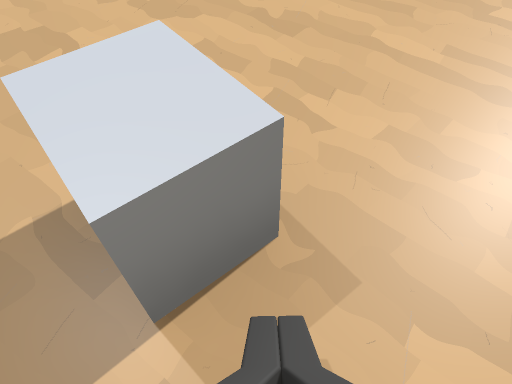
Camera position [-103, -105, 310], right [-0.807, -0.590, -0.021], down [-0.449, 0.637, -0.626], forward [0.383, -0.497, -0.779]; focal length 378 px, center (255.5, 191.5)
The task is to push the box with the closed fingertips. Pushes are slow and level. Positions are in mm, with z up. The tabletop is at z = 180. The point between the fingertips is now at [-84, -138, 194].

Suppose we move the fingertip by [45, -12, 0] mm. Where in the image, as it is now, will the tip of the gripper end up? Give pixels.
[194, 235]

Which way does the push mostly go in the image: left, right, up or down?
up

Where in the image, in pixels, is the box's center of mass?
[156, 166]

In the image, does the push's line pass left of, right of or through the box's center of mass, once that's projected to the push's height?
Through it

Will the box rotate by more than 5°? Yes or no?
No

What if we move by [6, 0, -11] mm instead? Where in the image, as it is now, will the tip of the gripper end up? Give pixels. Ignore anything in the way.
[261, 336]

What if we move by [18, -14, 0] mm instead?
[256, 271]

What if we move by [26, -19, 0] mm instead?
[245, 249]

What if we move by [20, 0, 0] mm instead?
[226, 300]
